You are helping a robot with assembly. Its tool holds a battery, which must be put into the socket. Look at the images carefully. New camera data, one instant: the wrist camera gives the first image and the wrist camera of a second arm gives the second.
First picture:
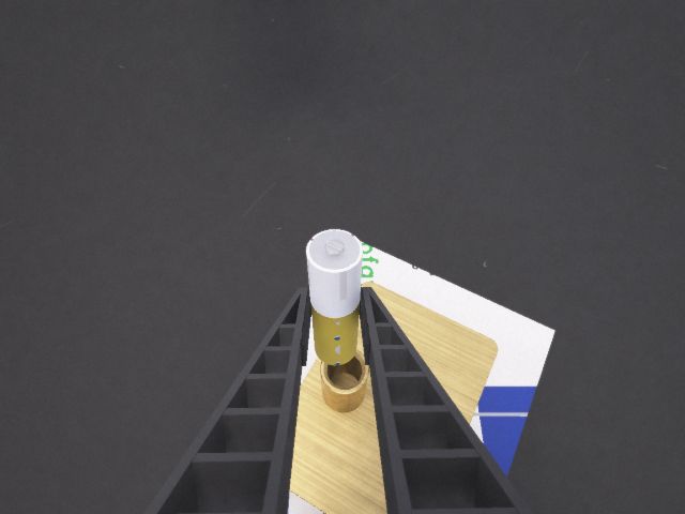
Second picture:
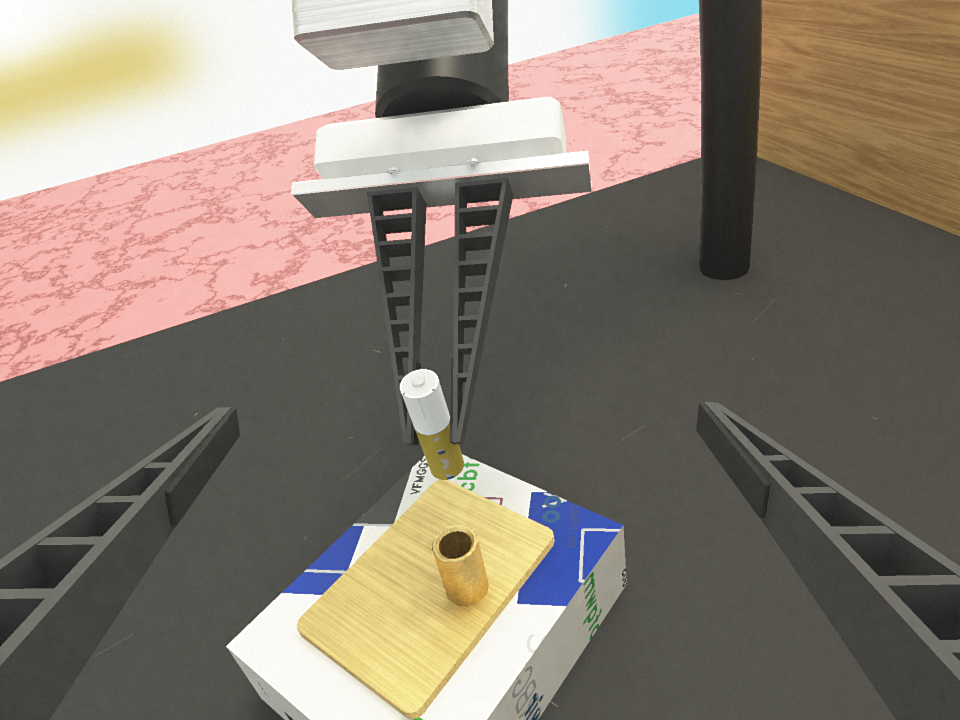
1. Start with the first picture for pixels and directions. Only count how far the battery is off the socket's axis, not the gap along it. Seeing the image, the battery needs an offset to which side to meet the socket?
The right
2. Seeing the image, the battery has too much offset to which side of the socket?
The left
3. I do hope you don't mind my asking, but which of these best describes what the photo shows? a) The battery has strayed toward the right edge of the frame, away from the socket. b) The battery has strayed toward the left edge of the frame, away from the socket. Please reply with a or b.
b
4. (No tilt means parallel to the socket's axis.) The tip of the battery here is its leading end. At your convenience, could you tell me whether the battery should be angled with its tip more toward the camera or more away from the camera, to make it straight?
Away
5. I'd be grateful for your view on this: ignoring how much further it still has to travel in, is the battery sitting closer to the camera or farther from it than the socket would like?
closer
